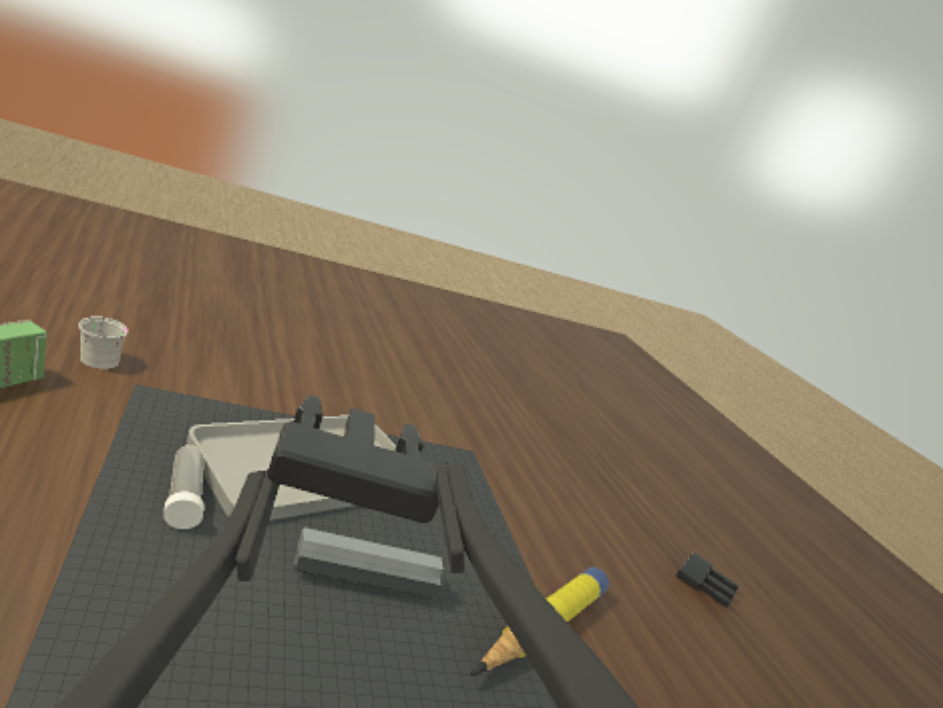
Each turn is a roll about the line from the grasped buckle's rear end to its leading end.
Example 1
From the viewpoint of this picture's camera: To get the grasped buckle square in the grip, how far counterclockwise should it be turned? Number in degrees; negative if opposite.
20
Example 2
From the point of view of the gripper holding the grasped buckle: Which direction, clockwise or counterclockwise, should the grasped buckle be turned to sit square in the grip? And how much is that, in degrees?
counterclockwise, 20 deg
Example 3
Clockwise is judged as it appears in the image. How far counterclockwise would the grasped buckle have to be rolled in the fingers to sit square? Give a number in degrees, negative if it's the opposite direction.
20
